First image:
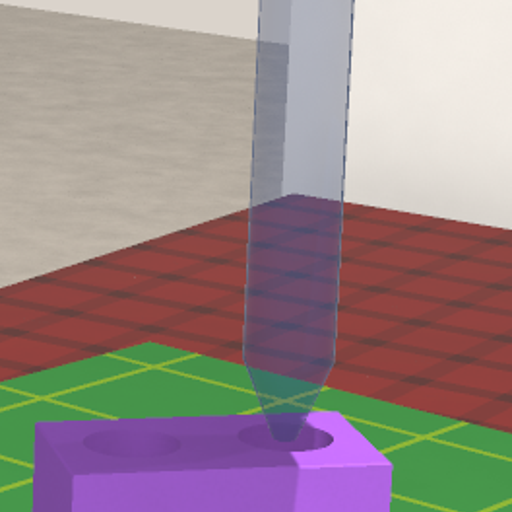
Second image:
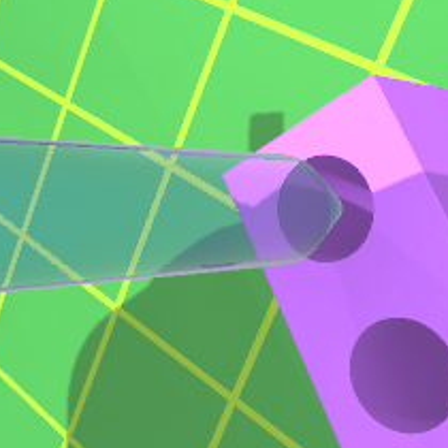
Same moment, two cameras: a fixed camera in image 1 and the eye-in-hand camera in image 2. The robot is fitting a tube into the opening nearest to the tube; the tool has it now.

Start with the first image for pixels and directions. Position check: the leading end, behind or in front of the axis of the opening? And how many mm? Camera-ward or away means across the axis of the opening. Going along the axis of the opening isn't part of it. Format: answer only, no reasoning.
1.3 mm in front
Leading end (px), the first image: [284, 438]
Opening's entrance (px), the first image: [285, 437]
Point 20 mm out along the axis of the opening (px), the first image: [291, 326]
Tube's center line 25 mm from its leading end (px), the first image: [291, 299]
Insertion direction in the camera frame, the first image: [-0.06, 0.97, 0.24]
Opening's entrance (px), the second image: [323, 208]
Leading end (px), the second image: [330, 208]
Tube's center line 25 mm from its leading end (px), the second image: [237, 210]
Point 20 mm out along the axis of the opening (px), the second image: [250, 210]
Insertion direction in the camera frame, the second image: [0.70, 0.00, 0.72]
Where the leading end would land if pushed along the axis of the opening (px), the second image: [331, 208]
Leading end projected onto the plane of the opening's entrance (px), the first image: [284, 439]
